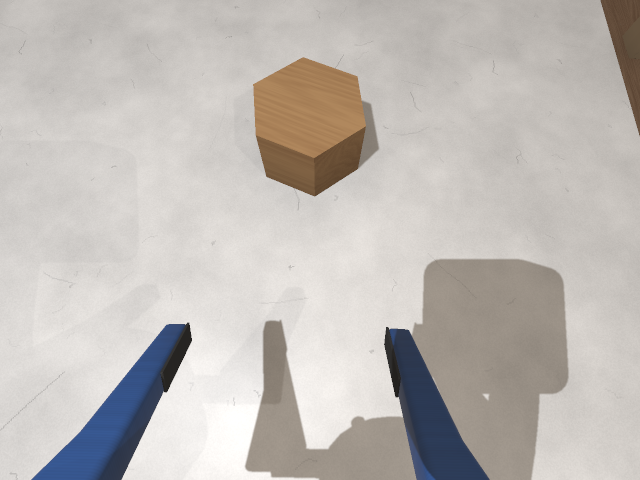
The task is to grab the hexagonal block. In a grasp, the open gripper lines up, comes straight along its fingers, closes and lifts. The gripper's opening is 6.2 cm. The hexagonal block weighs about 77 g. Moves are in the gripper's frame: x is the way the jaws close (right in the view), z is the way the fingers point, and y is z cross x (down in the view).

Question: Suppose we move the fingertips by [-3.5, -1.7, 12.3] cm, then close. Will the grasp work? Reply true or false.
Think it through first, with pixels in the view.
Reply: Open fingertips: [195, 175] and [298, 178]
Their height above the table: 1.1 cm
Way in: a finger hits the hexagonal block at [309, 177].
Answer: false

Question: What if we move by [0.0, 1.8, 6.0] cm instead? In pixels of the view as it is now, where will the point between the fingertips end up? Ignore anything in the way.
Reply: [299, 283]
